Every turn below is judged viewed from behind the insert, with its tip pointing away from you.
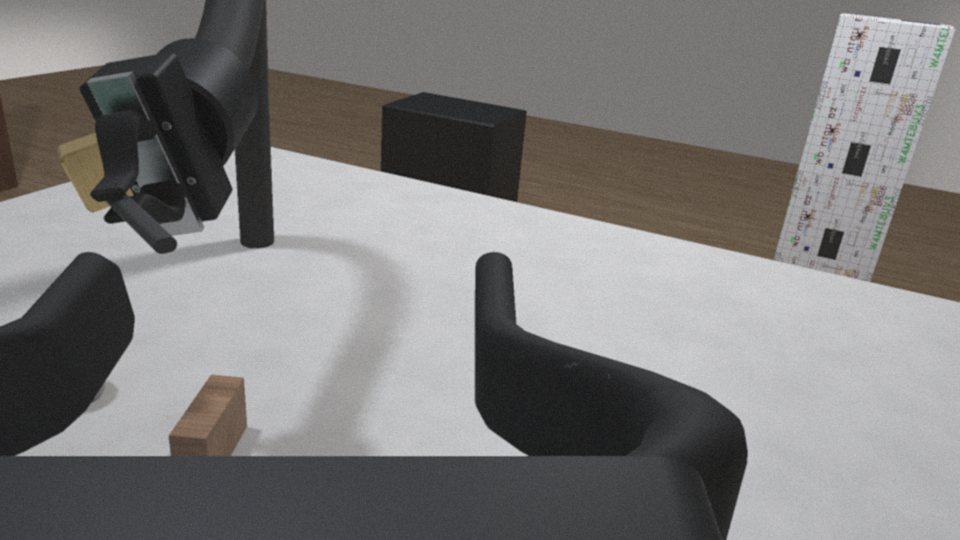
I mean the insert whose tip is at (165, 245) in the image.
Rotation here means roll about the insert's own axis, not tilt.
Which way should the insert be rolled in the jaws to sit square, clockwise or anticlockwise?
clockwise
